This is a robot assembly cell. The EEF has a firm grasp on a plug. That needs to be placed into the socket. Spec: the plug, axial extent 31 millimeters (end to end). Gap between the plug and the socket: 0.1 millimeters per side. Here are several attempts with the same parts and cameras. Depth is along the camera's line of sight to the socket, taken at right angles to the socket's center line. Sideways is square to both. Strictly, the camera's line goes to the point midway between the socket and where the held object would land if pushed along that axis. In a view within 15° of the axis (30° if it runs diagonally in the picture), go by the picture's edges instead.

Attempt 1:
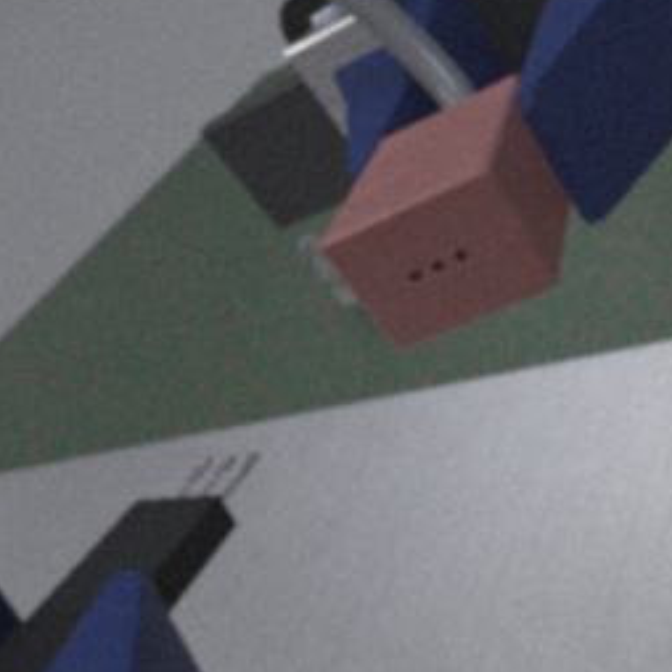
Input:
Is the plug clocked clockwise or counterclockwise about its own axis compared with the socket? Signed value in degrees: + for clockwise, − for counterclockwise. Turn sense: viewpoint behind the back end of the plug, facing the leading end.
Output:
13
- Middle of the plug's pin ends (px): (232, 458)

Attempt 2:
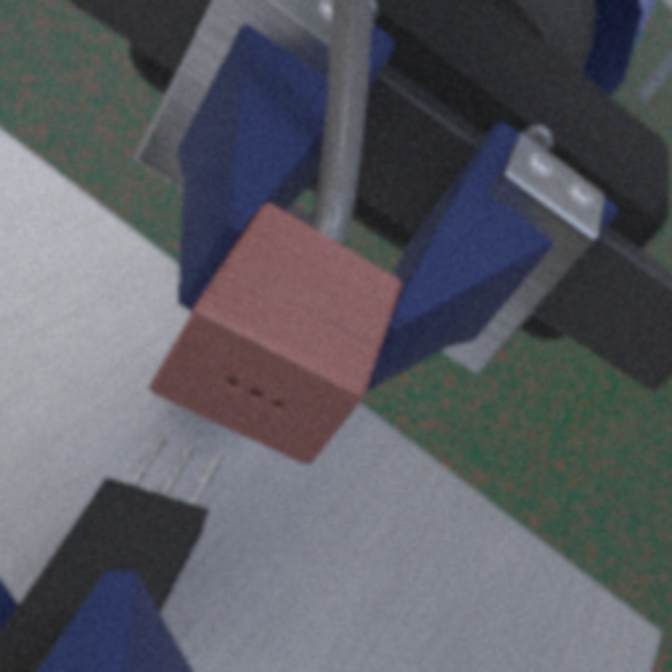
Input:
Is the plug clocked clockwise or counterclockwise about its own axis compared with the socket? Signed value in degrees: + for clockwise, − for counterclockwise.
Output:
-12
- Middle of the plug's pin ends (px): (189, 448)

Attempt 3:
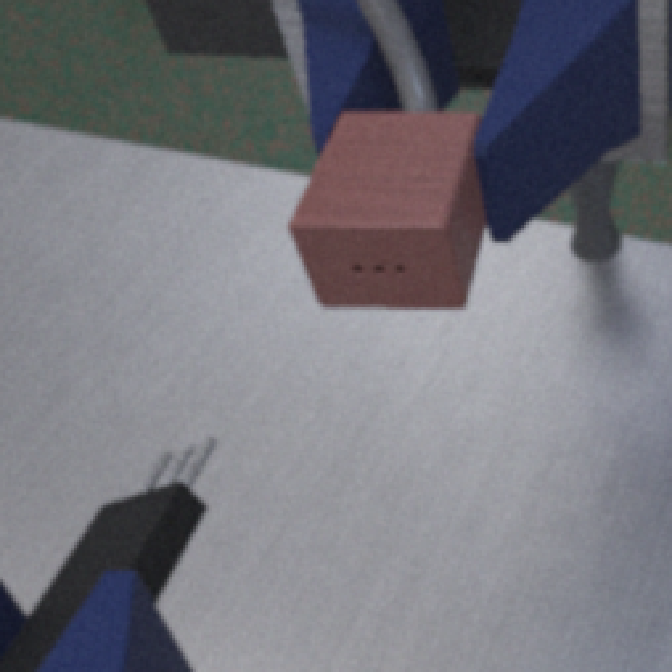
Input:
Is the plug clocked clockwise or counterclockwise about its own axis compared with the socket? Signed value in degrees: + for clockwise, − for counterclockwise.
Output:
-20
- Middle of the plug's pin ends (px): (190, 448)

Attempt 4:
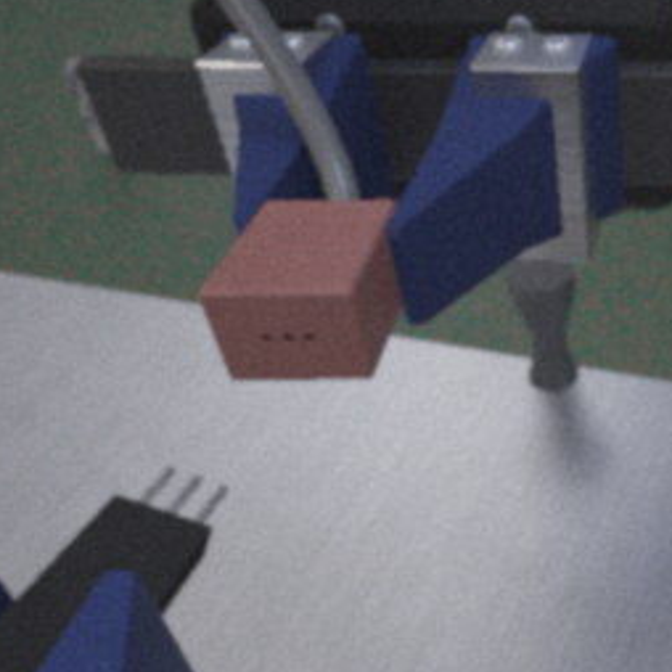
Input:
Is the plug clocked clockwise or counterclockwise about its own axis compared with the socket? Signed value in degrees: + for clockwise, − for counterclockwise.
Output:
25
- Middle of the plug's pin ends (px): (197, 479)

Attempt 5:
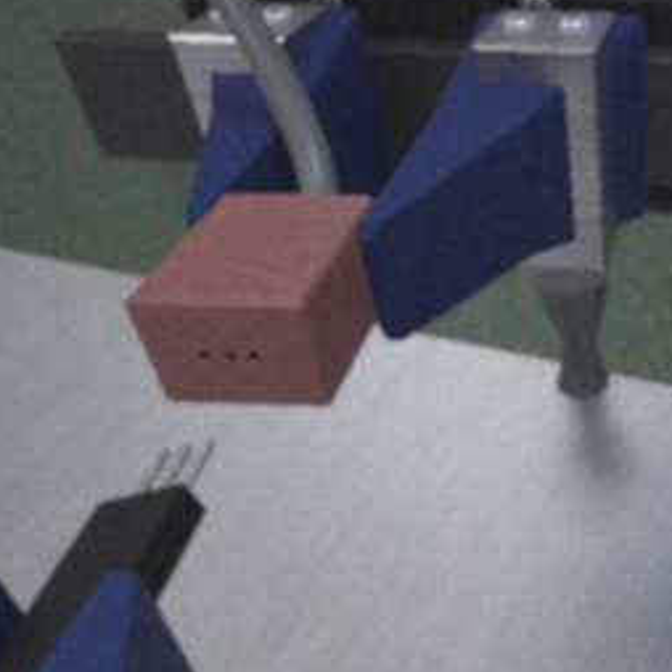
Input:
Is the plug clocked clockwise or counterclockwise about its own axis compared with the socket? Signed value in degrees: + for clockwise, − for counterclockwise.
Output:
-16
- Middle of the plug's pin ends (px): (188, 448)

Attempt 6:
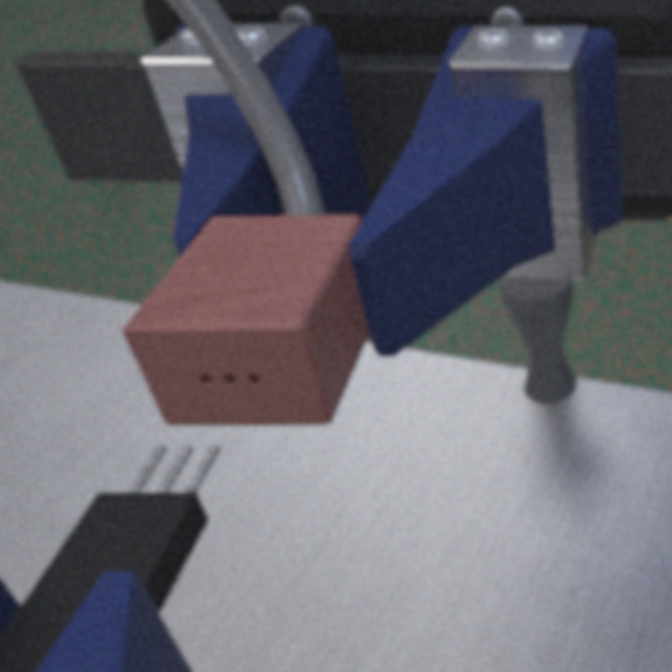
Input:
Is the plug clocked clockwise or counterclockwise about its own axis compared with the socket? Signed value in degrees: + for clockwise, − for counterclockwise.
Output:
0
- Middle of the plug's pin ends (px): (189, 448)

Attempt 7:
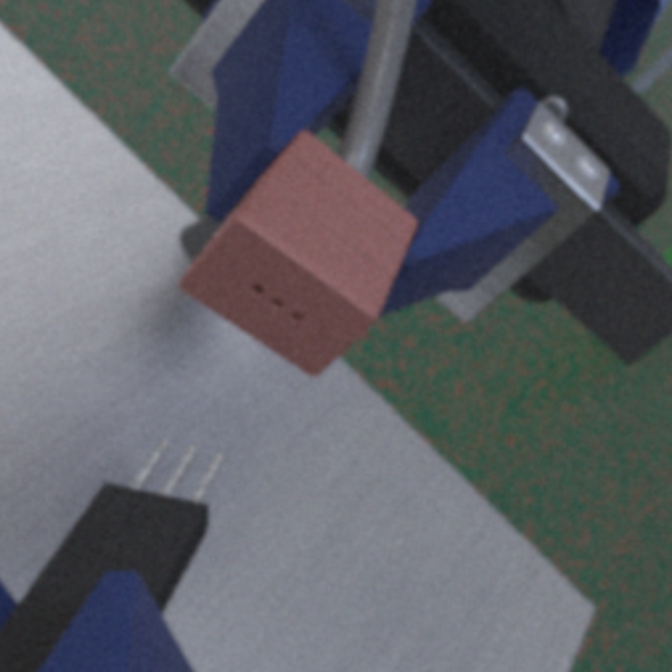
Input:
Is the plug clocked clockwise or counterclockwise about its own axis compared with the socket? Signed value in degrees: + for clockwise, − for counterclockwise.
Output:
-29
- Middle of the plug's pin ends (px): (193, 449)

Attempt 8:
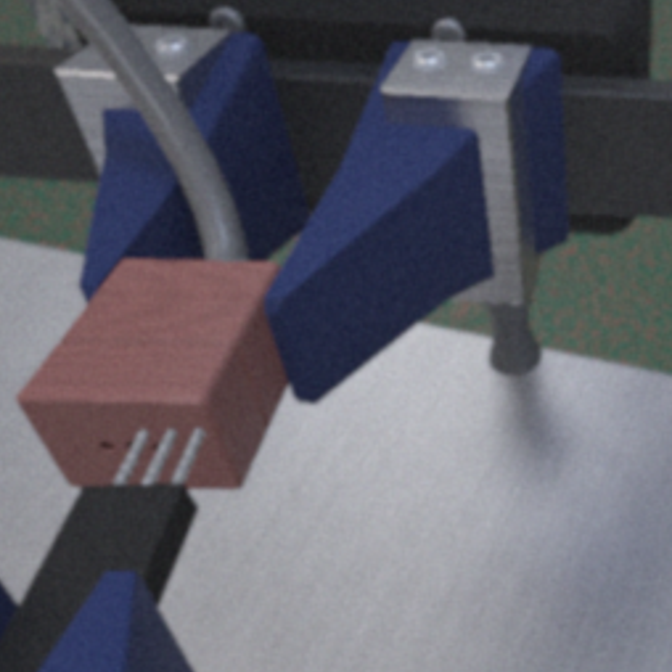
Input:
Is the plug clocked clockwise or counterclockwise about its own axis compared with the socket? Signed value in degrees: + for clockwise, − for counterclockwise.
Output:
-2
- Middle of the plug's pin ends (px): (172, 432)
